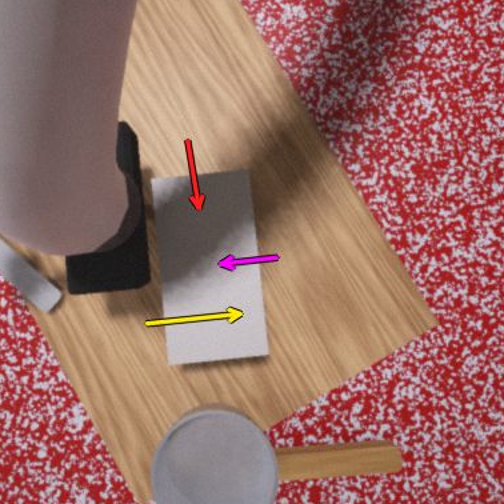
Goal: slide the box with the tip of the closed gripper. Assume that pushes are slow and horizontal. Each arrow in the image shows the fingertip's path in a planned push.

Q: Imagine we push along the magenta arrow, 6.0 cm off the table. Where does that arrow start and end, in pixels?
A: From [276, 257] to [221, 263]

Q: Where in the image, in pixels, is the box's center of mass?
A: [210, 263]

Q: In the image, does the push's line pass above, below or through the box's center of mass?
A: Through it

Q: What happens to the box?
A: It slides along with almost no turn.
